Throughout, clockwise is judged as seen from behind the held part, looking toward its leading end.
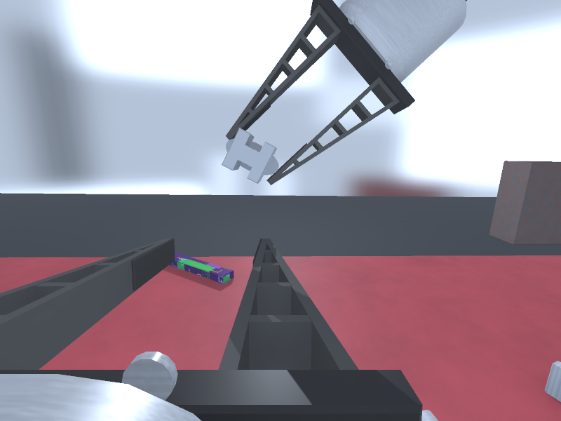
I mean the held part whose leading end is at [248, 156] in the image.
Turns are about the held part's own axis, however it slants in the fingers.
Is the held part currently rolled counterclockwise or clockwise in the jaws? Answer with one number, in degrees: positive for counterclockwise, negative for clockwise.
-20
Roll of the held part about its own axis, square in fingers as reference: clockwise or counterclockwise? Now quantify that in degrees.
20° clockwise
